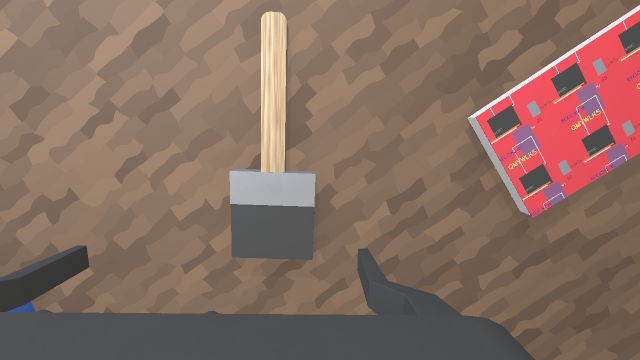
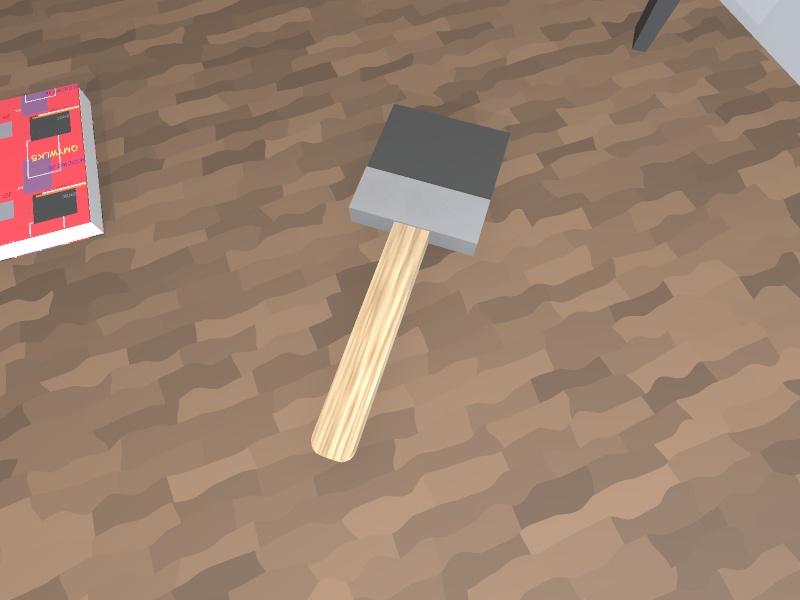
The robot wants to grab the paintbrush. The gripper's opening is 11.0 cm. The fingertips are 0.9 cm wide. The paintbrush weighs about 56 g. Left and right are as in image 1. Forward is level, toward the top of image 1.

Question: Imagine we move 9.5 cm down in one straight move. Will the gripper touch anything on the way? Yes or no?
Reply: No

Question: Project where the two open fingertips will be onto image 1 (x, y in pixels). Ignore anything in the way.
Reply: (194, 200) and (339, 201)

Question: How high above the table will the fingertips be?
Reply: 1.7 cm

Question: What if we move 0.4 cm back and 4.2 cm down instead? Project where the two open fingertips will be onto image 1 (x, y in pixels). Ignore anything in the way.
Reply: (152, 229) and (346, 231)

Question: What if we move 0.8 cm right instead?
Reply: (107, 256) and (376, 259)
